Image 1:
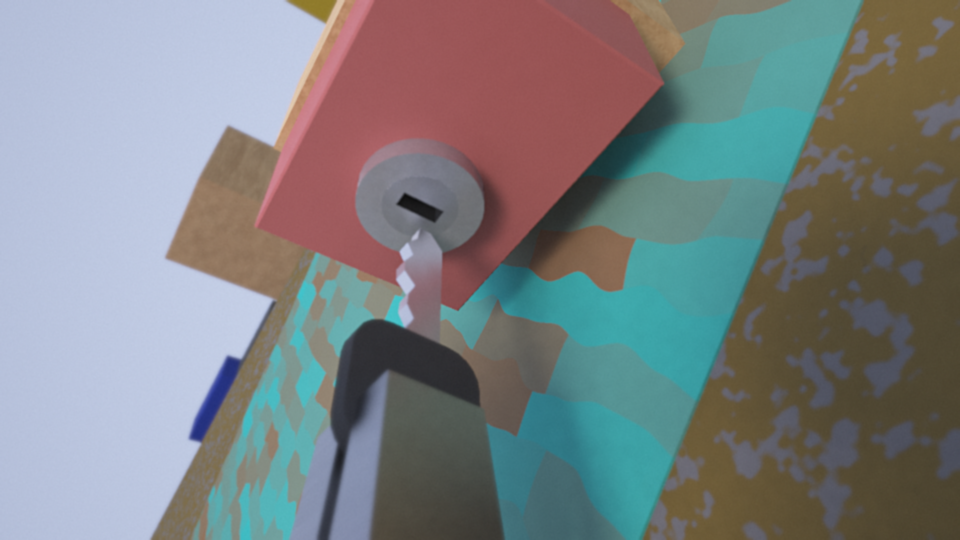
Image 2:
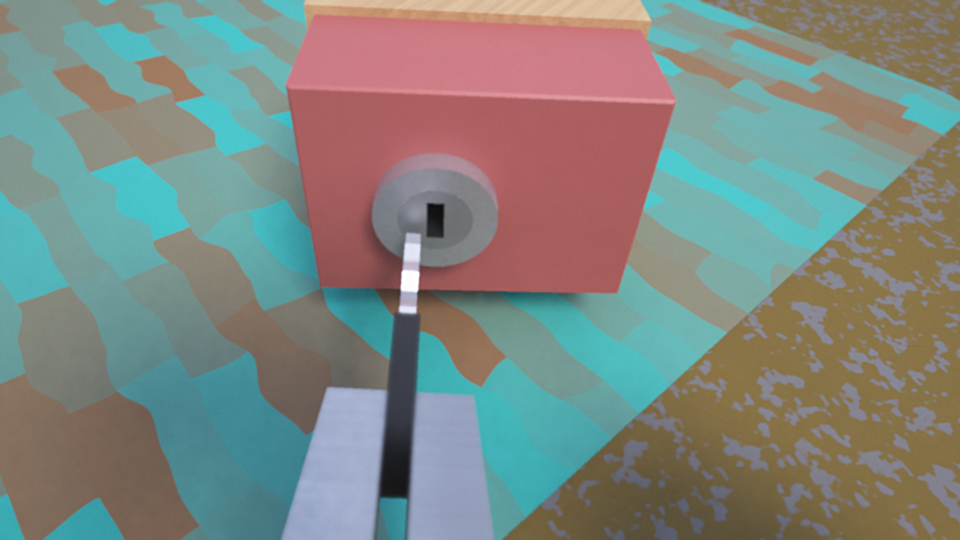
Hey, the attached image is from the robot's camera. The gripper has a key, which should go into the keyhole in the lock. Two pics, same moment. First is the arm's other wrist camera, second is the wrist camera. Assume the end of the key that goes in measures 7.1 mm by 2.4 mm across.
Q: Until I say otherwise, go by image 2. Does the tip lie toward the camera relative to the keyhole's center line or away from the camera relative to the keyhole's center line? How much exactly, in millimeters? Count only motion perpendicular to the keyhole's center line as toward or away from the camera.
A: Away, 2.6 mm
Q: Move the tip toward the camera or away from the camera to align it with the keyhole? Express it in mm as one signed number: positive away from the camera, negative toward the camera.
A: -2.6
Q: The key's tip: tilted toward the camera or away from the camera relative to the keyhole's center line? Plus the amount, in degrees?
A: 0°
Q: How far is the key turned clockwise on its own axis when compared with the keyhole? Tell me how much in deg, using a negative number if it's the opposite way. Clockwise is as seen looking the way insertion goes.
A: 4
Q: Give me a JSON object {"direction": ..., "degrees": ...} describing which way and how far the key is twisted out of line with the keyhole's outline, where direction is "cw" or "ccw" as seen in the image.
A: {"direction": "cw", "degrees": 4}
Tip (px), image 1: (421, 235)
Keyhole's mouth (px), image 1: (420, 207)
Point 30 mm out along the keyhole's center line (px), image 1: (410, 345)
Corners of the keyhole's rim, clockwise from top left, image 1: (404, 192), (444, 211), (435, 223), (395, 204)
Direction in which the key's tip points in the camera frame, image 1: [-0.02, -0.70, 0.72]
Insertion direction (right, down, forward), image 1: [-0.02, -0.70, 0.72]
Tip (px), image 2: (413, 238)
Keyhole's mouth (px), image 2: (435, 220)
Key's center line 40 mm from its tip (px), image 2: (397, 443)
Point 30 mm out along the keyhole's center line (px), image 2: (430, 358)
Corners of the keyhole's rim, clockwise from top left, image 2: (426, 202), (444, 203), (443, 237), (426, 237)
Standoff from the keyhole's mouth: 1.9 mm
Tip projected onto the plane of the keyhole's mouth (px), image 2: (413, 231)
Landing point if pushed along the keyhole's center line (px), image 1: (421, 228)
